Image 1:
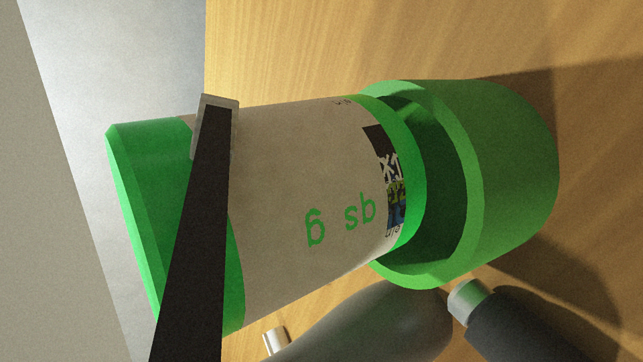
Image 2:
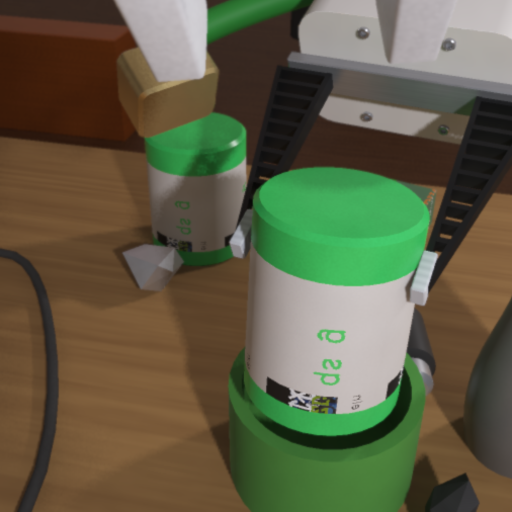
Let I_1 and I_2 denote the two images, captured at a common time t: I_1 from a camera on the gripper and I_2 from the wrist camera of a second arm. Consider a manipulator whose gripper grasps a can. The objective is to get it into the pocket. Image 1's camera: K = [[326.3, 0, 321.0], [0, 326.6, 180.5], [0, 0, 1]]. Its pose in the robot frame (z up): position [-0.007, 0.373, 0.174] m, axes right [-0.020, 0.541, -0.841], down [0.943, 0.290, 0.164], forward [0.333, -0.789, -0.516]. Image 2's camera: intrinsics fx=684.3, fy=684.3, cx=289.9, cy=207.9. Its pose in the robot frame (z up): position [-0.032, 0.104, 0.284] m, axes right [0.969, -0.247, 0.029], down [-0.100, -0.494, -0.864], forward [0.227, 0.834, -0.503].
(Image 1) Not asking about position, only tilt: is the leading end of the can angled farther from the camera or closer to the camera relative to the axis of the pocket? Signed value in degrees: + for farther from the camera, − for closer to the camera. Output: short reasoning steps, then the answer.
Leading end at x=364, y=173
50 mm back along its center line: x=239, y=212
If it were straight, that would be at x=234, y=199
The difference has a component of 1.6 px closer to the camera
At about 0.97 px/mm, that's 1.6 / 0.97 = 1.6 mm
Its rear end leans asin(1.6 / 50) = 2° that way, so its leading end points farther from the camera
Answer: 2
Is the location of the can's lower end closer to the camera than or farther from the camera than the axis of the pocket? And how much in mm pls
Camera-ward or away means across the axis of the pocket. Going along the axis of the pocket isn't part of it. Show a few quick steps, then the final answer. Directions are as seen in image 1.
Image 1: leading end at x=364, y=173, pocket at x=386, y=187
Image 2: leading end at x=320, y=383, pocket at x=326, y=381
Let g be the gap along the axis, d the offset away from image 1's camera, and s the offset downward in image 1
s ≈ -6.7 mm
In image 1 it looks 6.7 mm out along the axis: 0.74 g + 0.67 d + 0.02 s = 6.7
In image 2 it looks -0.8 mm out along the axis: 0.72 g - 0.49 d + 0.49 s = -0.8
Solving: g = 5.9 mm, d = 3.6 mm
Answer: Farther, 3.6 mm
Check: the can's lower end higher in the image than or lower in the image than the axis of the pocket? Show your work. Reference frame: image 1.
Leading end at x=364, y=173, pocket at x=386, y=187
Gap along the axis ≈ 6.0 mm
Pushed straight in, it lands at x=376, y=171
Its miss has a component of 17.7 px up in the image
Scale that way ≈ 2.64 px/mm
Offset = 17.7 / 2.64 = 6.7 mm
Answer: Higher
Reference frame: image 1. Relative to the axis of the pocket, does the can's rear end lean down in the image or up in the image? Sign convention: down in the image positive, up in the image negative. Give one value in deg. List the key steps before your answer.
Leading end at x=364, y=173
50 mm back along its center line: x=239, y=212
If it were straight, that would be at x=234, y=199
The difference has a component of 13.9 px down in the image
At about 3.41 px/mm, that's 13.9 / 3.41 = 4.1 mm
Its rear end leans asin(4.1 / 50) = 5° that way, so its leading end points up in the image
Answer: 5
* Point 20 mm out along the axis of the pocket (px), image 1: x=343, y=197
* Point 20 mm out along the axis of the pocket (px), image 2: x=329, y=342
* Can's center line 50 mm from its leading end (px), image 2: x=333, y=269
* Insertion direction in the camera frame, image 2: [-0.03, 0.86, 0.50]
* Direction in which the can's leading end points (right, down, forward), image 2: [-0.07, 0.90, 0.43]
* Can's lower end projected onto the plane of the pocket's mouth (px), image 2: x=319, y=394
